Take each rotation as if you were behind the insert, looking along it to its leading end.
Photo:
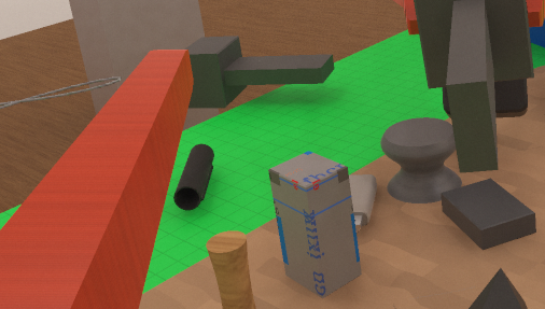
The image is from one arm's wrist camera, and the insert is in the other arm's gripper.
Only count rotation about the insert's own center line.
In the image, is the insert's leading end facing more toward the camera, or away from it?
Toward

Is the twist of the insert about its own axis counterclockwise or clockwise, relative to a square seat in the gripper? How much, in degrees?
Clockwise, 3°
